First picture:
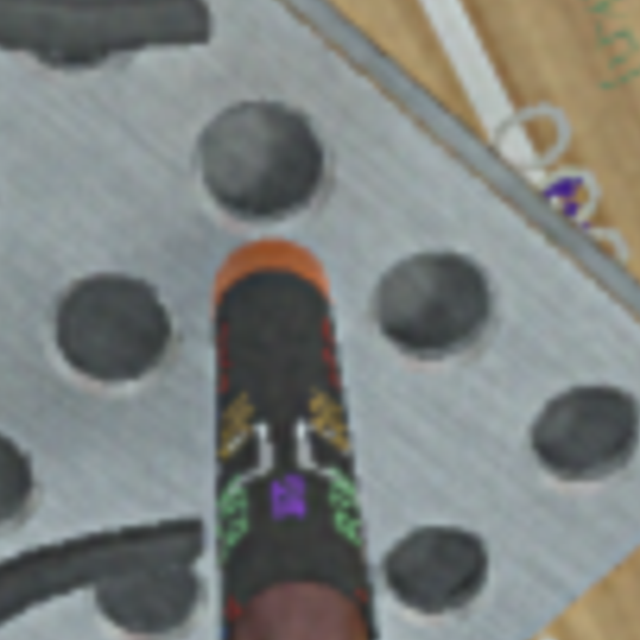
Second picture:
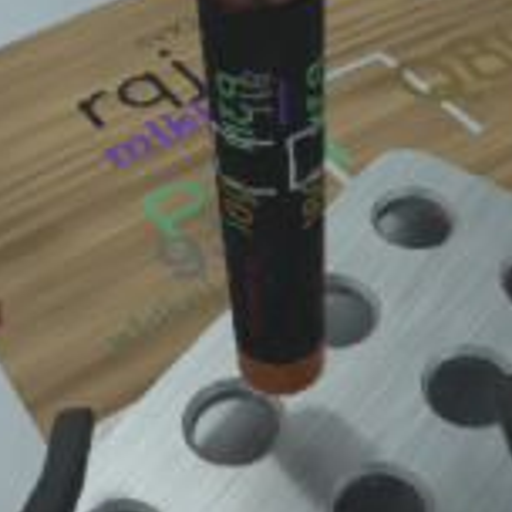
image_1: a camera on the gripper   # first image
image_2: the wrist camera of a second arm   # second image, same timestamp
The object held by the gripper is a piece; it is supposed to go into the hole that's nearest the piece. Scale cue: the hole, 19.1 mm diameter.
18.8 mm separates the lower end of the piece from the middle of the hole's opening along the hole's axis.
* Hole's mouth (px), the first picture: (263, 171)
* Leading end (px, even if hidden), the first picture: (271, 289)
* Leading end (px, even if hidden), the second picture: (281, 362)
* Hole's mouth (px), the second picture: (234, 421)
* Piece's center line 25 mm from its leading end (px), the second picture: (276, 279)
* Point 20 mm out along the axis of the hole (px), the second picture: (226, 366)
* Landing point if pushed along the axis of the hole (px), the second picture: (284, 414)
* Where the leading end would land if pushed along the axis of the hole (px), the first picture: (267, 236)
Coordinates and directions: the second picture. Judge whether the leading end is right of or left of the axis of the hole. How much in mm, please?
10.8 mm right
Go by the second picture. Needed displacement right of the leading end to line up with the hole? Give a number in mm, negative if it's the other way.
-10.8
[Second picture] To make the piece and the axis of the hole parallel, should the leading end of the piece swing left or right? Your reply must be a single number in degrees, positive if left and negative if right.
0
